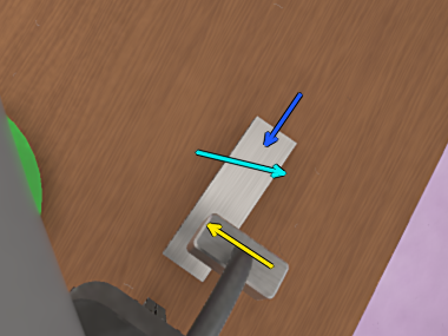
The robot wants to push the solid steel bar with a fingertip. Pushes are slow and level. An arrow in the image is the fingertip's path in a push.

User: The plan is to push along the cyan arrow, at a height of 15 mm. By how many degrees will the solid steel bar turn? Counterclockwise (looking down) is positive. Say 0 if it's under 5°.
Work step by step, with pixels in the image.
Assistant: The push goes from (197, 152) to (283, 173).
In the image, it goes mostly right.
The center of mass is at (228, 197).
The push's line passes above the center of mass.
Pushing right, above the center of mass, turns it clockwise.
Answer: -38
